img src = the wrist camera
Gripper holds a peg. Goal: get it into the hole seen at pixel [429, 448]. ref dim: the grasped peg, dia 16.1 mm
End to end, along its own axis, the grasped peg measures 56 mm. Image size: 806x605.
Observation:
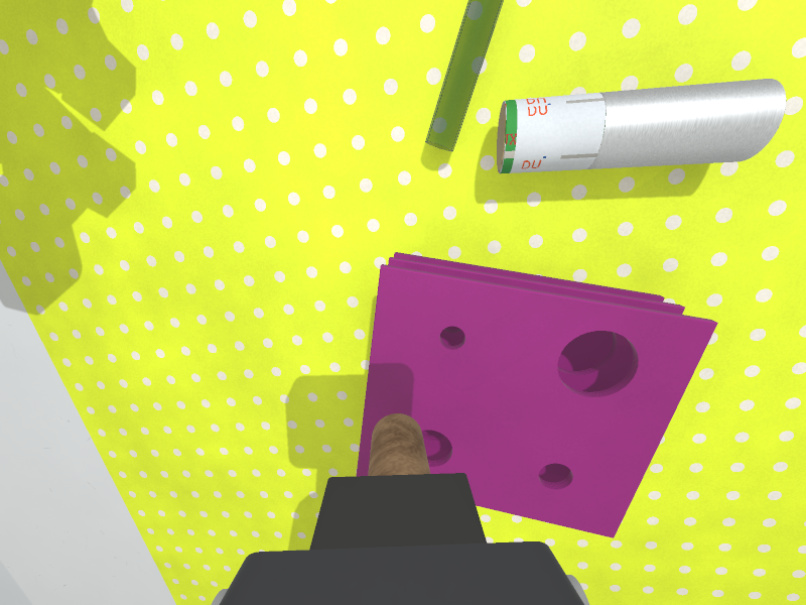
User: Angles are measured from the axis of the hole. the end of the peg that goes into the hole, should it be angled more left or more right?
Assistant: right
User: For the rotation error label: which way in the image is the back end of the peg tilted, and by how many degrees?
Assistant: Right, 9.4°
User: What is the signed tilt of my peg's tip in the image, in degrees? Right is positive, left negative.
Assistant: -9.4°
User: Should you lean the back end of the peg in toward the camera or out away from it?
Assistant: away
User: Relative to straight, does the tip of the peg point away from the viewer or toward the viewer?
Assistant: away
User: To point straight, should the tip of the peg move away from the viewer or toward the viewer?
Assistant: toward
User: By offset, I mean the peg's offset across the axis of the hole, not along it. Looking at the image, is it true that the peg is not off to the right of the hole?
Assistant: Yes
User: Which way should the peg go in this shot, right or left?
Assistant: It should go right.
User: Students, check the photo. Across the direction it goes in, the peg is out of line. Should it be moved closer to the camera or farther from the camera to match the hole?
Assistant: Farther
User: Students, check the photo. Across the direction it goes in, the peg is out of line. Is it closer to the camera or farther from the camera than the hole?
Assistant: Closer
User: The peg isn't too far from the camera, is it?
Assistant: No, it isn't.
